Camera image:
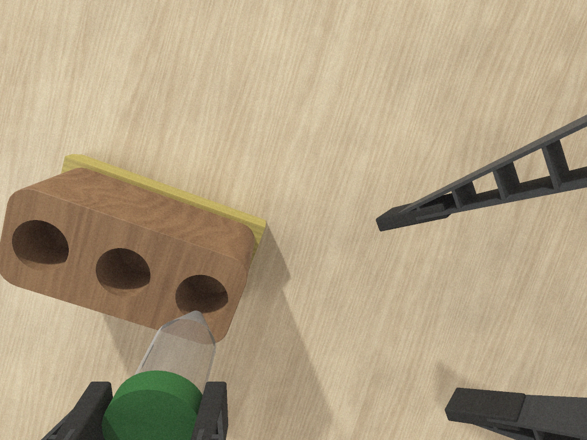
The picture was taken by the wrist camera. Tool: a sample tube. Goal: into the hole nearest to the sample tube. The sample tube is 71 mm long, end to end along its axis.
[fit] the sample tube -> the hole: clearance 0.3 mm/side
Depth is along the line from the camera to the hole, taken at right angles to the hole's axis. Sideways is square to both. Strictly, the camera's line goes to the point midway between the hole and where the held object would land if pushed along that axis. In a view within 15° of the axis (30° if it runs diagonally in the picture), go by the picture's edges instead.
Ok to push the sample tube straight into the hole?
No. Move the sample tube 0.8 mm left and 1.6 mm towards the camera. Then push it straight in.

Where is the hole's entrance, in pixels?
[201, 298]

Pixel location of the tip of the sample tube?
[196, 316]

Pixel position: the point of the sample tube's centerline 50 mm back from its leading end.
[169, 386]

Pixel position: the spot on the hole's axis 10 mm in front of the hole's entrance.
[198, 308]

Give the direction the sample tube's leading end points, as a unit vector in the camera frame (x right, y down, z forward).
[-0.02, -0.30, 0.95]

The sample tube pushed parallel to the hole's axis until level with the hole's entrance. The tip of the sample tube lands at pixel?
[202, 301]

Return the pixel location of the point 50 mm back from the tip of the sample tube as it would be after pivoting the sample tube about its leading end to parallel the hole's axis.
[169, 386]

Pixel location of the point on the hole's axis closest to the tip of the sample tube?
[195, 313]
